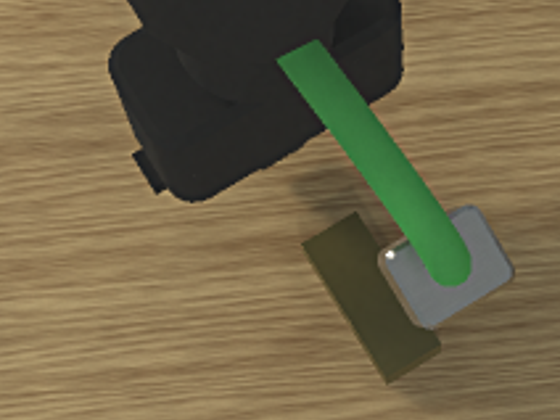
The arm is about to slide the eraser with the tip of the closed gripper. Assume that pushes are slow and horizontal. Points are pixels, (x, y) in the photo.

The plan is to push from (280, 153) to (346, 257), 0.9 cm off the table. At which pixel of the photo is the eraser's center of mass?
(371, 298)

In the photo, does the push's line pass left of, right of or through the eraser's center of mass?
Through it

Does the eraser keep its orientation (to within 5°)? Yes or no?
Yes
